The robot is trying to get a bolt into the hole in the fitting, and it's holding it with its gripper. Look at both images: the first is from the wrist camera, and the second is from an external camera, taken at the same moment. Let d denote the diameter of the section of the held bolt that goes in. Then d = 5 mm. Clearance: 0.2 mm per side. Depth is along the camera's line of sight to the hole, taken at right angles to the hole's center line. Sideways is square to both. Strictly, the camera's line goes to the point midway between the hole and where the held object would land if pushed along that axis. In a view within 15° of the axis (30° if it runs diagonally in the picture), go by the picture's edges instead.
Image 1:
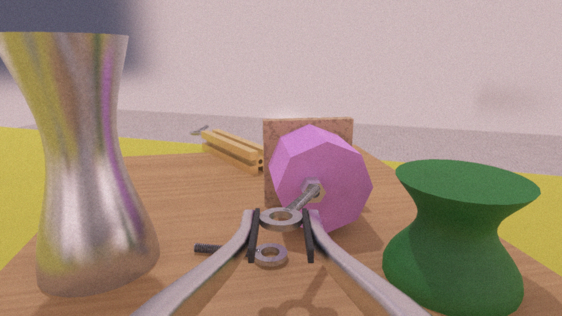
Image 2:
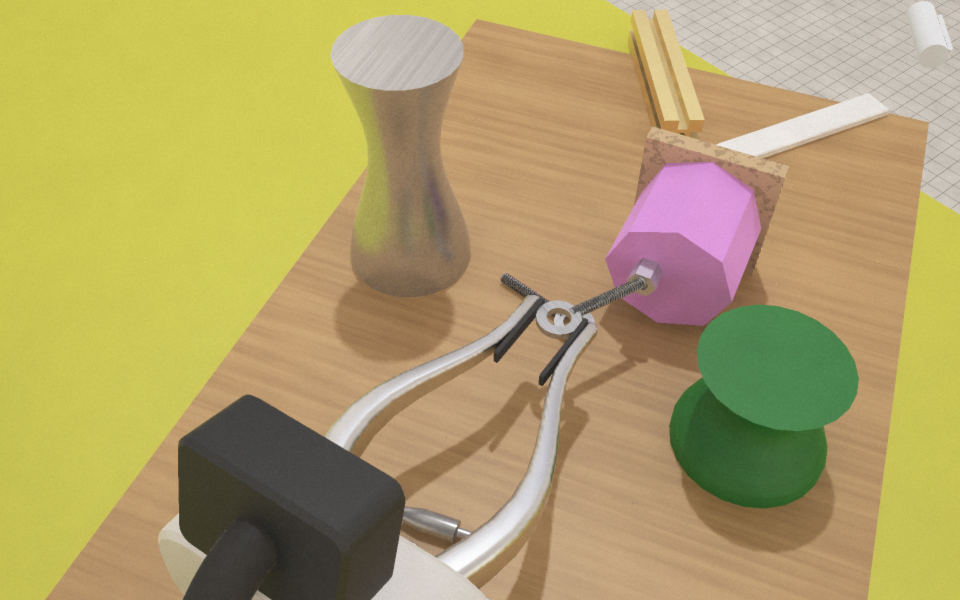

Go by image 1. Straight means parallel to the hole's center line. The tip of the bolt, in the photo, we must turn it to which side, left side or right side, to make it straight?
left

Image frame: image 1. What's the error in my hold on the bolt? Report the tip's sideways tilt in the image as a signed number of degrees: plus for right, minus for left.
27.5°

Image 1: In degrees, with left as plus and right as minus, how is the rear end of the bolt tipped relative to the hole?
+27.5°

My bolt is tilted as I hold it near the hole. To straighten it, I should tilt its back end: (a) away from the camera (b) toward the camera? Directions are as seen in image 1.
a

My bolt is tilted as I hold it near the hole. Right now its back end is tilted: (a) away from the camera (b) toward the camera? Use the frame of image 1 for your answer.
b

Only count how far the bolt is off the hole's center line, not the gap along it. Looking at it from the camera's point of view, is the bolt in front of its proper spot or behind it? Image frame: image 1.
front

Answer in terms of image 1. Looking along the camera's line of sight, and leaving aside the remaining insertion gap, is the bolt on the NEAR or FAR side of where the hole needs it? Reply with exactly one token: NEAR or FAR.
NEAR

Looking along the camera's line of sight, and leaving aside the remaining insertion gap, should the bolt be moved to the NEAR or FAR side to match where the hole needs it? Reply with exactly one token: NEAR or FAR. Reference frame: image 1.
FAR

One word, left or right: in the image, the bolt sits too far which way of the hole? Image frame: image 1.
right

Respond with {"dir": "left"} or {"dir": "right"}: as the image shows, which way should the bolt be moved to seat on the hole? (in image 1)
{"dir": "left"}
